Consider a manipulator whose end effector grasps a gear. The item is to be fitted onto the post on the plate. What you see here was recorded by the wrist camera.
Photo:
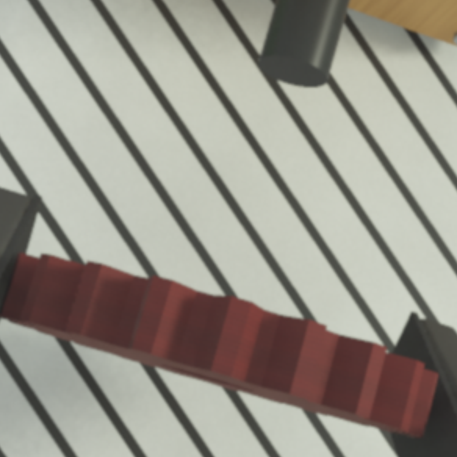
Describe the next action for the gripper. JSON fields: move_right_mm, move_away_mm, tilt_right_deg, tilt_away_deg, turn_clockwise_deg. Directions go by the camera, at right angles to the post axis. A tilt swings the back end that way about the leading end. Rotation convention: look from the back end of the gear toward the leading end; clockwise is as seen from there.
{"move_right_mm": -0.2, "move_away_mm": 0.9, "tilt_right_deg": 0, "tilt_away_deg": 0, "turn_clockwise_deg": 0}
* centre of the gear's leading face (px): (223, 320)
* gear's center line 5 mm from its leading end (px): (213, 356)
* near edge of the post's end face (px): (296, 58)
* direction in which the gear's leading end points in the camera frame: [0.27, -0.95, 0.16]
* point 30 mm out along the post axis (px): (235, 274)
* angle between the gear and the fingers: 58.7 degrees
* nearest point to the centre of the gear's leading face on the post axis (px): (222, 320)
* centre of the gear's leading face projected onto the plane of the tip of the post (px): (294, 70)
